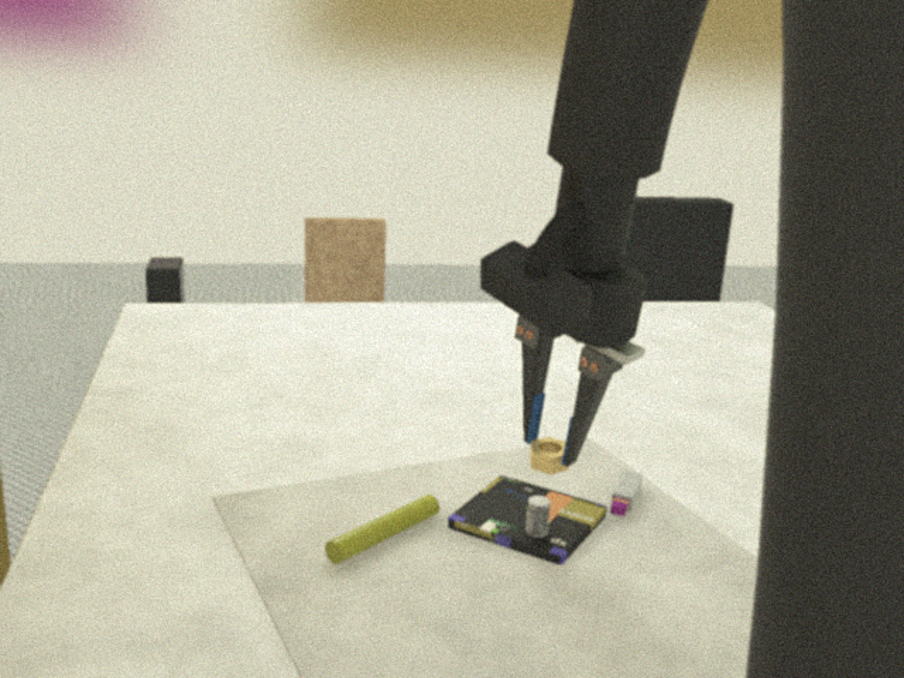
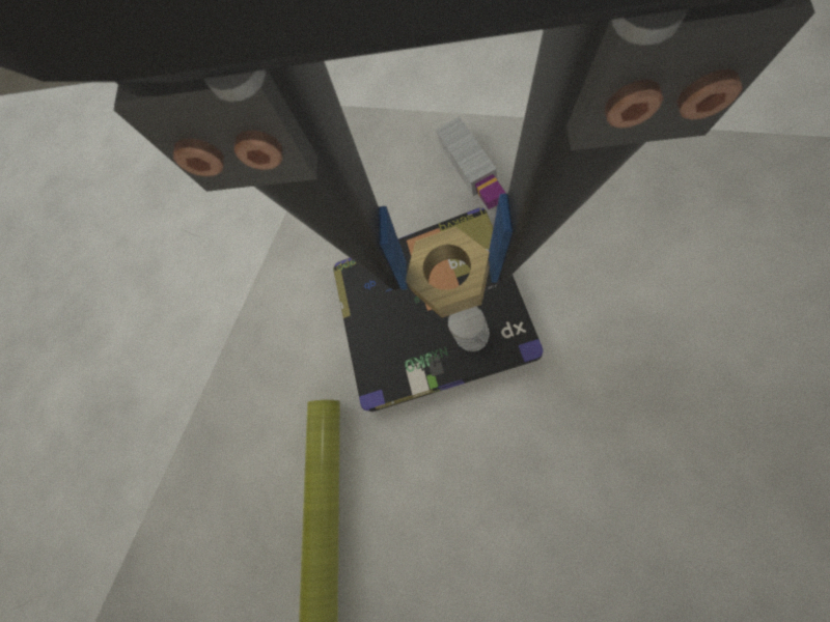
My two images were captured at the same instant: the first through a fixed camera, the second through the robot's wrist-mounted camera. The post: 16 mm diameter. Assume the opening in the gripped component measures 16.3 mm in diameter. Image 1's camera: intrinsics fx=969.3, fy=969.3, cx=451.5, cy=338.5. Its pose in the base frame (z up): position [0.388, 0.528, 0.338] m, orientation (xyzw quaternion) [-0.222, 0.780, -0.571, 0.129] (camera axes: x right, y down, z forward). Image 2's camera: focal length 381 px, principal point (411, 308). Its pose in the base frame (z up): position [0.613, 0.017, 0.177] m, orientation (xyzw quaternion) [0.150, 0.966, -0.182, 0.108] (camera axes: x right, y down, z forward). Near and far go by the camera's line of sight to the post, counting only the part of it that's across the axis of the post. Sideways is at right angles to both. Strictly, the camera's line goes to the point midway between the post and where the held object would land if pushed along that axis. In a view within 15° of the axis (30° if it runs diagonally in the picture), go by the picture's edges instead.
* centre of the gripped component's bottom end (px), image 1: (548, 464)
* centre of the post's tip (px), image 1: (539, 500)
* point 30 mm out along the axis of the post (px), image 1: (543, 461)
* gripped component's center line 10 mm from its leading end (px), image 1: (549, 451)
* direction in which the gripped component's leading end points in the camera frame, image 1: [-0.04, 0.91, 0.41]
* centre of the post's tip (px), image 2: (465, 321)
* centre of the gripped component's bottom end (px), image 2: (450, 279)
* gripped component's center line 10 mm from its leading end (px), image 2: (447, 270)
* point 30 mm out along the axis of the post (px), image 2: (454, 296)
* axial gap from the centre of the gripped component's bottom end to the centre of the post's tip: 25 mm
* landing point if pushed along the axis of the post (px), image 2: (460, 301)
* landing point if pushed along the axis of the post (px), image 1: (545, 496)
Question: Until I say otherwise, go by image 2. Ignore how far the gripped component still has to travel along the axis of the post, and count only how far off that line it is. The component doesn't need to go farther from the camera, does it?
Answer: No, it doesn't.
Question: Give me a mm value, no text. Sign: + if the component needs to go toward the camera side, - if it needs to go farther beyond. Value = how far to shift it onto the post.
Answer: 9
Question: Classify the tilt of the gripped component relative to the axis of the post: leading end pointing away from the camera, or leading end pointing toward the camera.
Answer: away
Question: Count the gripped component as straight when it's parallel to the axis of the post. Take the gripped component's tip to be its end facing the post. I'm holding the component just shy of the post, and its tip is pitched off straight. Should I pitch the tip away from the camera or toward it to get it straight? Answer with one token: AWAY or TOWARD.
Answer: TOWARD
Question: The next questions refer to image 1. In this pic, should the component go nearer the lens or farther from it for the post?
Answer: Nearer
